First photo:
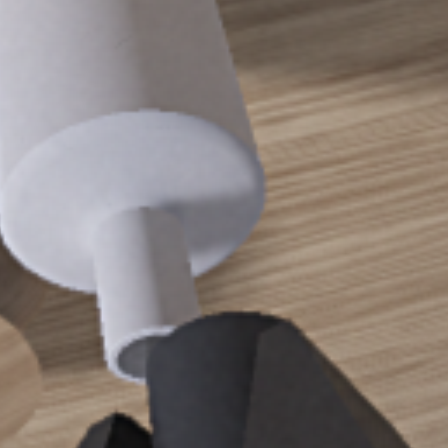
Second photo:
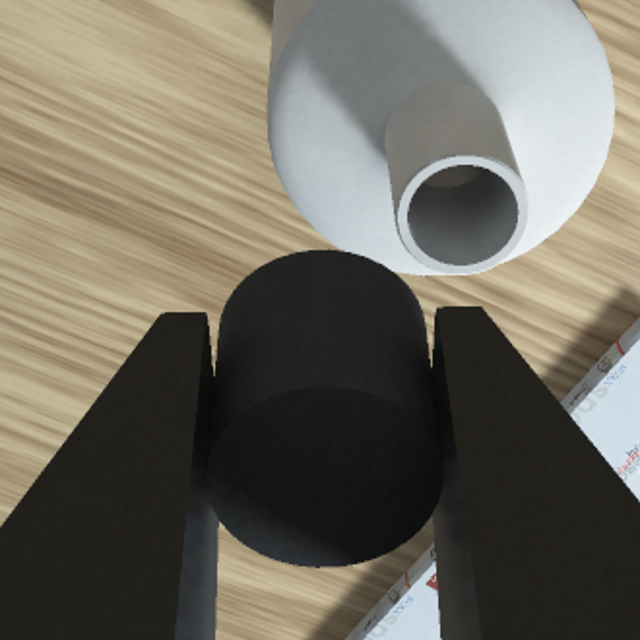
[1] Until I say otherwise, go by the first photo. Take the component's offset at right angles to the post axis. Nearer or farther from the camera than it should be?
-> nearer
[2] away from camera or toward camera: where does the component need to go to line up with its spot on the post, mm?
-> away from camera, 12.3 mm
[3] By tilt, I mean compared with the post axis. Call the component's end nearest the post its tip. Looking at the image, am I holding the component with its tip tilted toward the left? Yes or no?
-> No
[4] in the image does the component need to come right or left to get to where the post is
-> left
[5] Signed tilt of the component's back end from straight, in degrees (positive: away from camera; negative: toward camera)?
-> -5.4°
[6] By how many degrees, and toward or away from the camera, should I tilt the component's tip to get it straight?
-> 5.4 degrees, toward the camera.
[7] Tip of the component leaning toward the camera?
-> No
